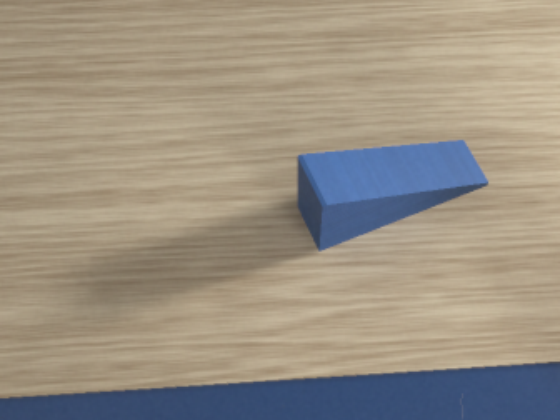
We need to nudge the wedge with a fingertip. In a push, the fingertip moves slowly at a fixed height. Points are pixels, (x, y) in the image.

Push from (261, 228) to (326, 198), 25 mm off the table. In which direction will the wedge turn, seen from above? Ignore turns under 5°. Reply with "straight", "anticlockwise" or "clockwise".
straight
